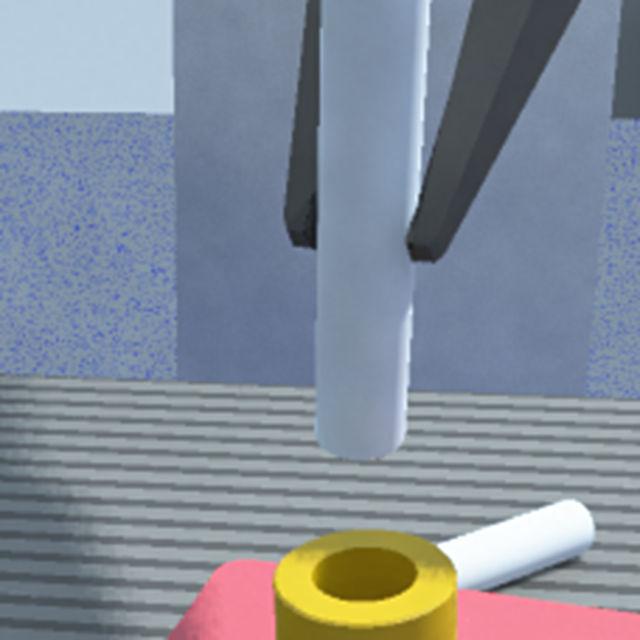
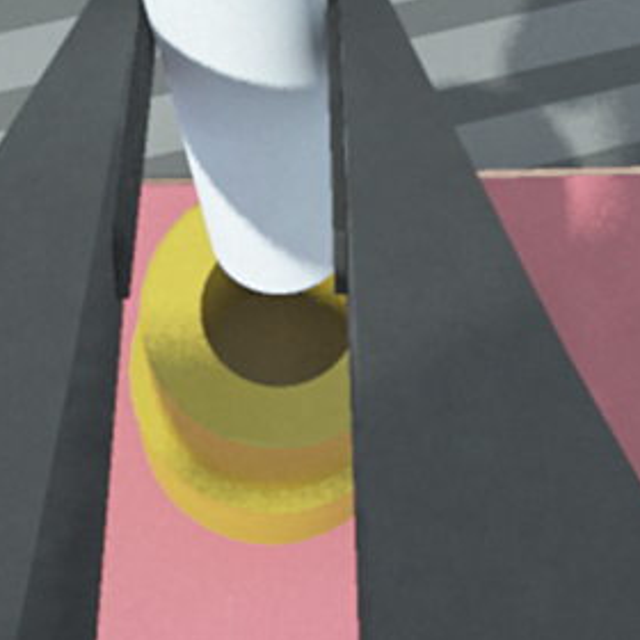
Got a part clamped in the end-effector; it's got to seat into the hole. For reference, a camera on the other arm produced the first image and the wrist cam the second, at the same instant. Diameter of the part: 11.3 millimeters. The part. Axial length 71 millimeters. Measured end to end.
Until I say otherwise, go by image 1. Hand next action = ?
Swing the part's rear end 3 deg left and 11 deg to the far side, pivoting on its tip. Then guide it straight in.
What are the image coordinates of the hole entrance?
[364, 574]
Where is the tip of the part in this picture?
[359, 439]
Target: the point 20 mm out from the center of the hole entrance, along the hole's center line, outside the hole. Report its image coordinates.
[361, 438]
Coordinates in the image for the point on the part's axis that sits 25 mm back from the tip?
[365, 269]
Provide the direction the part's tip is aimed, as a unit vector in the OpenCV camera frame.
[0.06, 0.65, 0.76]
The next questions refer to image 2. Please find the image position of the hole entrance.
[279, 308]
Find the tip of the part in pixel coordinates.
[284, 233]
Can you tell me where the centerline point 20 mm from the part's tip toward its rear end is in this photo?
[258, 108]
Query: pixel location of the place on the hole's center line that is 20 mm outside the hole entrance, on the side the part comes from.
[283, 244]
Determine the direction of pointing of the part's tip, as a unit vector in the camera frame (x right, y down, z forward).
[0.04, 0.53, 0.85]
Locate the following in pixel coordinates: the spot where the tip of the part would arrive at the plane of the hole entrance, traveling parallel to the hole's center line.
[279, 299]
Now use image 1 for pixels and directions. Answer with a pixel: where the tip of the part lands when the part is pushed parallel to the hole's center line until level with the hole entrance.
[362, 577]
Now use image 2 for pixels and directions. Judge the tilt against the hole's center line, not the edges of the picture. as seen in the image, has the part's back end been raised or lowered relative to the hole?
it's been raised.
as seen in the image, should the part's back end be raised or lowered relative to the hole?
it should be lowered.
